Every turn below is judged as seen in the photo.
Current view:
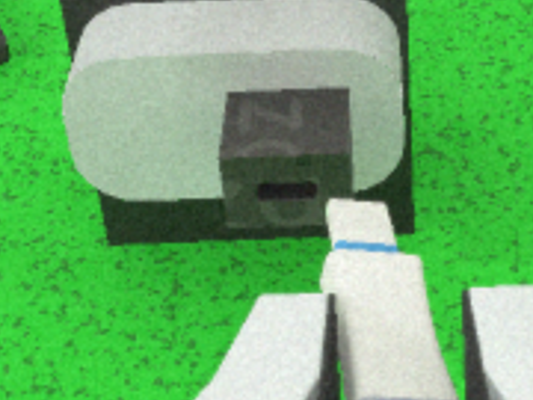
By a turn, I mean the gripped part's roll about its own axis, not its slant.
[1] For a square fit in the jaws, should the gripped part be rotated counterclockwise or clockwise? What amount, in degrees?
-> Counterclockwise, 15°
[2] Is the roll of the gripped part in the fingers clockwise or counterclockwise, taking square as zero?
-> Clockwise
